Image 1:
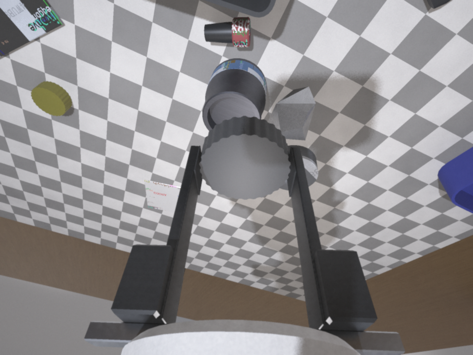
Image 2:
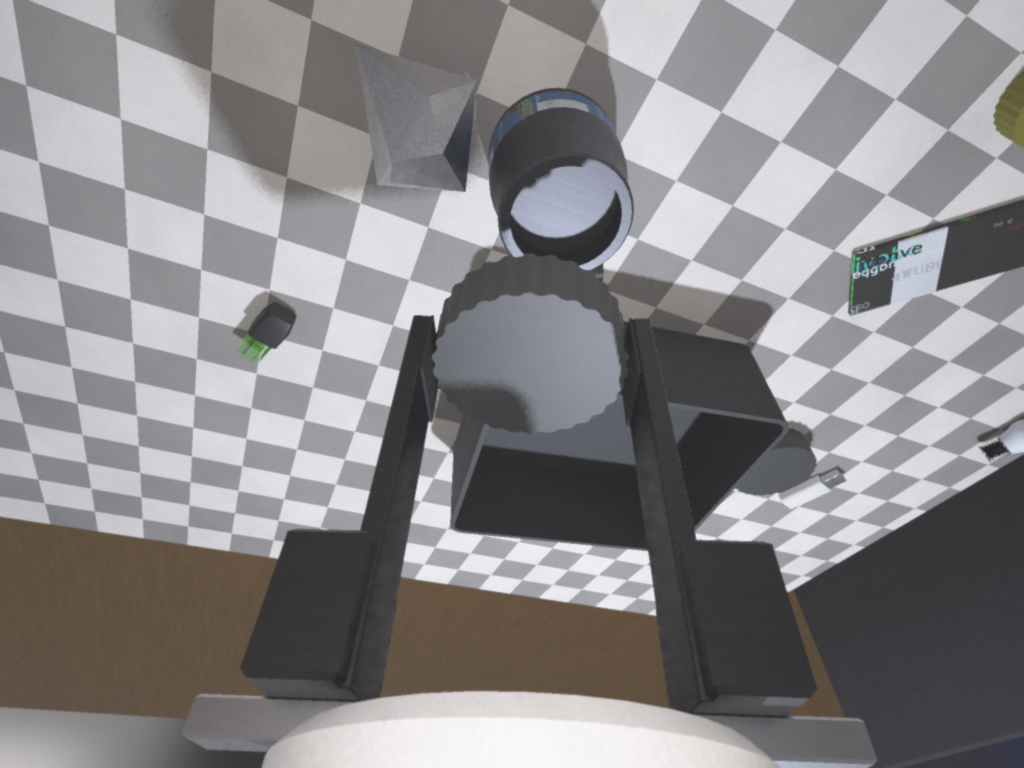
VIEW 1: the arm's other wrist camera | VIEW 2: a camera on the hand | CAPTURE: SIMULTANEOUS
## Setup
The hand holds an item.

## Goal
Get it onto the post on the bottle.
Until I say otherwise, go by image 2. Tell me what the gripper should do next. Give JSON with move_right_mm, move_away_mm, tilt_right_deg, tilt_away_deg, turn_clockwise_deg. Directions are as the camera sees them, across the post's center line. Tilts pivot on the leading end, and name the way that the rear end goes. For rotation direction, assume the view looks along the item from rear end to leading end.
{"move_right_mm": 15.5, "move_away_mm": -5.9, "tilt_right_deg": 4, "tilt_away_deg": 0, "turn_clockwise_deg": 0}
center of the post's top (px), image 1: (231,119)
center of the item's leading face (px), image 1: (245,152)
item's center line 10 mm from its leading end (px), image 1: (244,163)
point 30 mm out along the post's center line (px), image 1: (225,145)
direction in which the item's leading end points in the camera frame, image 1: [0.04, -0.72, 0.69]
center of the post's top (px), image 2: (565,221)
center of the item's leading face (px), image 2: (530,331)
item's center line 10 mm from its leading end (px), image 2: (530,356)
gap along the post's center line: 45.5 mm
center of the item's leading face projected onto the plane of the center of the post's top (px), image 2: (522,244)
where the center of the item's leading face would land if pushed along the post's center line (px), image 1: (250,110)
